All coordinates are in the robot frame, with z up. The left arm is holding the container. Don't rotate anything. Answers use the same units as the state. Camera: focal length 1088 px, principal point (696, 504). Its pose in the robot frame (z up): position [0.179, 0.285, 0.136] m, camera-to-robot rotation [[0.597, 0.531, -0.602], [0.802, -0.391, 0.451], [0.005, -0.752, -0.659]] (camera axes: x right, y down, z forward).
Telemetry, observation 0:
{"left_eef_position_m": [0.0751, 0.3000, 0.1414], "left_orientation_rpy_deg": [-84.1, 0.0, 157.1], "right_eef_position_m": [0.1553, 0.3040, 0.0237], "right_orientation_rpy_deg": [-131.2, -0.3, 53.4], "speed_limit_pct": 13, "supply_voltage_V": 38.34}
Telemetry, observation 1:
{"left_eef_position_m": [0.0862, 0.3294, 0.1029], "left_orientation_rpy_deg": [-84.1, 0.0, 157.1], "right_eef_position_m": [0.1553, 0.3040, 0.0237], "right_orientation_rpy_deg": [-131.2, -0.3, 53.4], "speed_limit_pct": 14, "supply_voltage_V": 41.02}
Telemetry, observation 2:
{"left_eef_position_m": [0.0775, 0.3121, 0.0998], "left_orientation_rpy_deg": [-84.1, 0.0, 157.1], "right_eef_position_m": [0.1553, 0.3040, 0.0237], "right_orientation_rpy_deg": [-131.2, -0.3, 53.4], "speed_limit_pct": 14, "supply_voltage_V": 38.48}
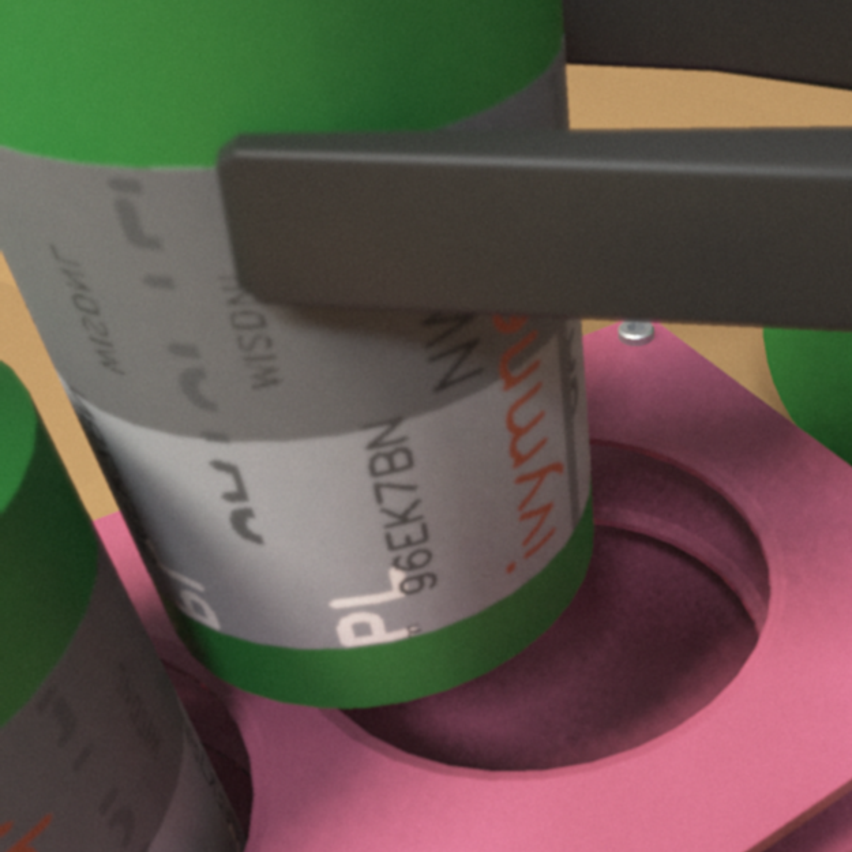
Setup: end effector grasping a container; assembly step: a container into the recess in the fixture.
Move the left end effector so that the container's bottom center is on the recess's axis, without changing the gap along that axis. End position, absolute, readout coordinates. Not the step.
[0.0874, 0.3276, 0.0998]
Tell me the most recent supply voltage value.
38.48 V
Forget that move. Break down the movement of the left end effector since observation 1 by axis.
[-0.0087, -0.0173, -0.0031]
